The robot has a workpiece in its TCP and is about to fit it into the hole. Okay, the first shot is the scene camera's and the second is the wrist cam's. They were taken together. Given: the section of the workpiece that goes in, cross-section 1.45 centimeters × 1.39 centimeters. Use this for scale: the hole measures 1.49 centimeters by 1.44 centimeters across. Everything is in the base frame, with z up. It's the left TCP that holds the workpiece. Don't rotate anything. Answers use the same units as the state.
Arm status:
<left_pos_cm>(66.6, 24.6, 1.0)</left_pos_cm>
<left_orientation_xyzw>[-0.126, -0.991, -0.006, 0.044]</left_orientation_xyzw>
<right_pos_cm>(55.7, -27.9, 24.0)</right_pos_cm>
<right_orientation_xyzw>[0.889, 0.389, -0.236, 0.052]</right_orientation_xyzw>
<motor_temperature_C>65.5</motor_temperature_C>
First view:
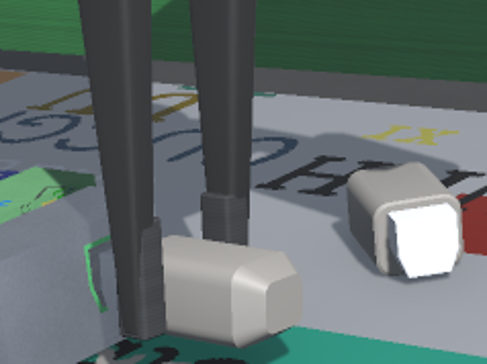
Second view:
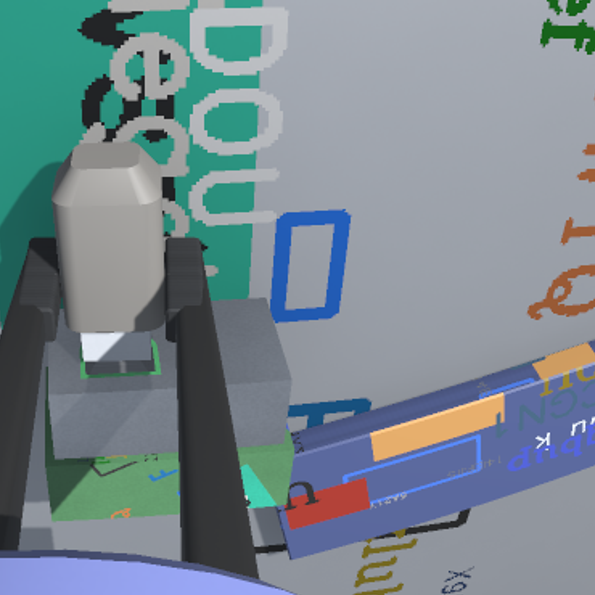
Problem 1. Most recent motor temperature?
65.5 C
